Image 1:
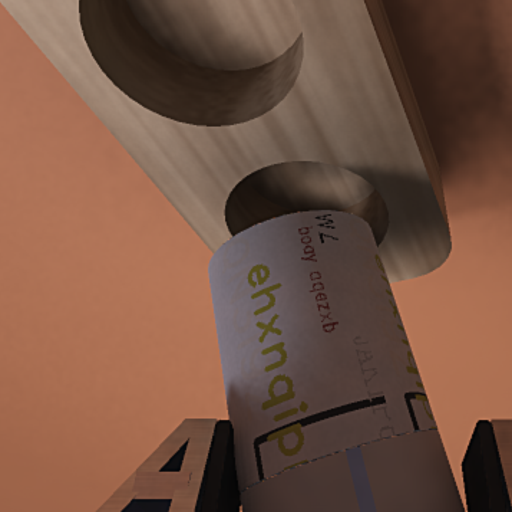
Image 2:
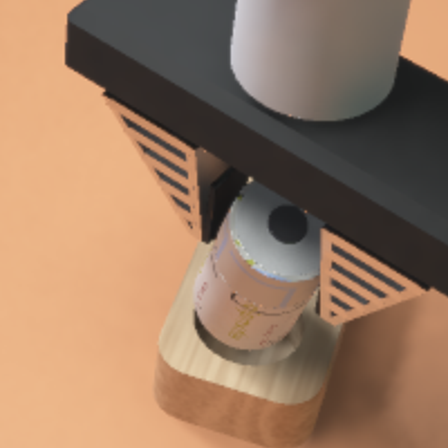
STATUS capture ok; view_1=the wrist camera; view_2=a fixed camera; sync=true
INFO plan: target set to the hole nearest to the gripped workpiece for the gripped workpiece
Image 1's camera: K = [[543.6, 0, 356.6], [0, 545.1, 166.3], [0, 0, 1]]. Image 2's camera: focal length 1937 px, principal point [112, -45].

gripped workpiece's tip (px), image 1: [292, 253]
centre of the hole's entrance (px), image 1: [307, 221]
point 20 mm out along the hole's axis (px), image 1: [300, 303]
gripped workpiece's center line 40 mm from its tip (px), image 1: [345, 474]
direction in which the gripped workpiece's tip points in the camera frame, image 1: [-0.27, -0.80, 0.53]
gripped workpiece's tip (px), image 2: [246, 298]
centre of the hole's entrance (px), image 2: [248, 321]
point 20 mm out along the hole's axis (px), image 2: [256, 278]
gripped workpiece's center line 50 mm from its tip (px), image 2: [279, 239]
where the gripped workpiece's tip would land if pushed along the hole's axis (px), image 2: [243, 316]
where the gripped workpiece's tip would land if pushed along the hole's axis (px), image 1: [296, 221]
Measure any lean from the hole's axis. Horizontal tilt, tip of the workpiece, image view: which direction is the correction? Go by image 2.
Right
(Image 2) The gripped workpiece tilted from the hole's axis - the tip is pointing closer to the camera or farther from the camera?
farther
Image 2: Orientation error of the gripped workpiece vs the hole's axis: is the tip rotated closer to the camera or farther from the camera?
farther
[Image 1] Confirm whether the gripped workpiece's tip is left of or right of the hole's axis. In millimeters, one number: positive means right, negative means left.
-2.4
